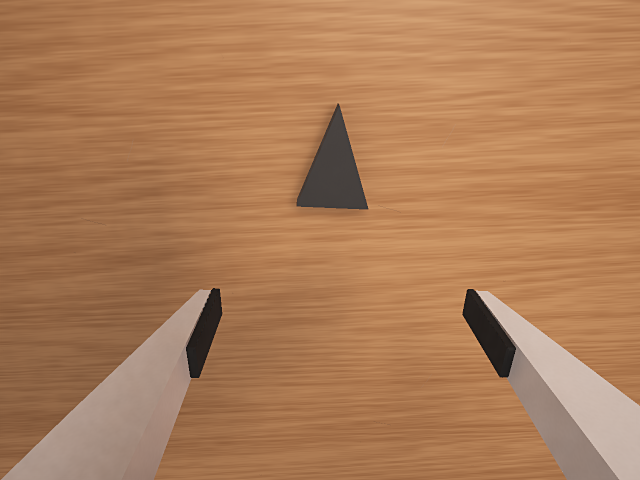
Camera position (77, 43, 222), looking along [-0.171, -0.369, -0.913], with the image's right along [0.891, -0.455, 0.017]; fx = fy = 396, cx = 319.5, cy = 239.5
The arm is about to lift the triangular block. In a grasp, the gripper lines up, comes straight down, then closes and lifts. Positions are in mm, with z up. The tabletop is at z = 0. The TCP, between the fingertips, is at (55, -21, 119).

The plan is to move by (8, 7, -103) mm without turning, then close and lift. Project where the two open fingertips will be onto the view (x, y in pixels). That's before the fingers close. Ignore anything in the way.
(267, 180) and (407, 181)

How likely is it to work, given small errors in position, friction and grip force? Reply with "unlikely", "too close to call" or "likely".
unlikely
